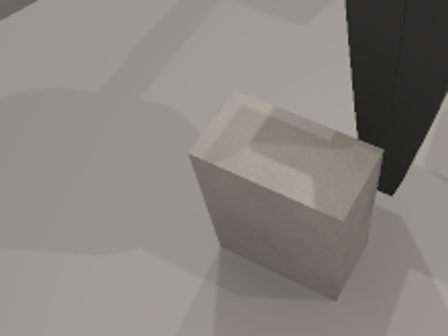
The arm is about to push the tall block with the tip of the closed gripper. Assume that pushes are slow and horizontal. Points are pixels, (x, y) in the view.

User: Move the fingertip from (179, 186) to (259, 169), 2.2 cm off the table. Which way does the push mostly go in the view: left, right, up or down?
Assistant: right

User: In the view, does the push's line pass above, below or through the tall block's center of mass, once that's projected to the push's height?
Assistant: Above it

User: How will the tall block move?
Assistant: It slides, and turns clockwise by about 20° (seen from above).
